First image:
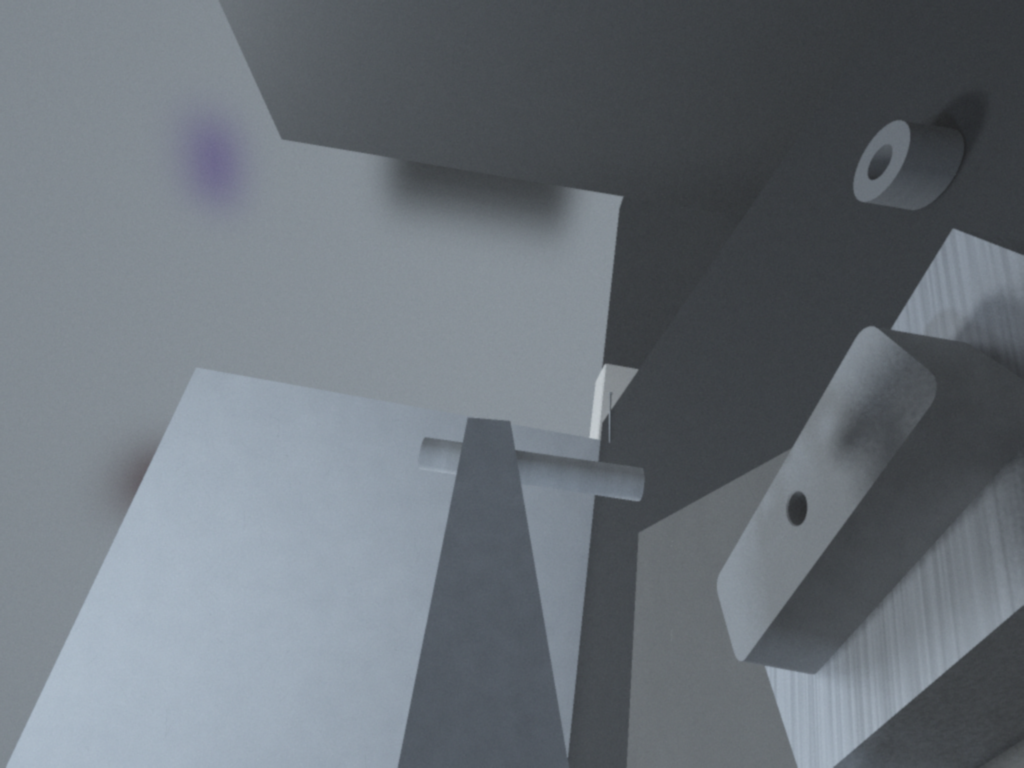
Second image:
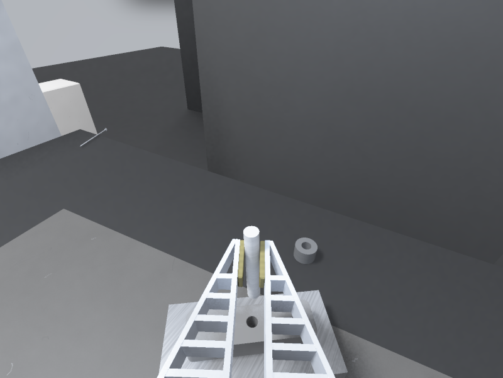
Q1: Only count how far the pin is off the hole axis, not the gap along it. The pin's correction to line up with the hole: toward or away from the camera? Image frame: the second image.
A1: Away
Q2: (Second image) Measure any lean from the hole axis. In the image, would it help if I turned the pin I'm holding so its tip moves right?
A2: No
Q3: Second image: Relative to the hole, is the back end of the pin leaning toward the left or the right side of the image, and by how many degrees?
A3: Toward the left side, 3 degrees
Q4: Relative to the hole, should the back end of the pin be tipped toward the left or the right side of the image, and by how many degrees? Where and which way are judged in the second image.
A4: Toward the right side, 3 degrees
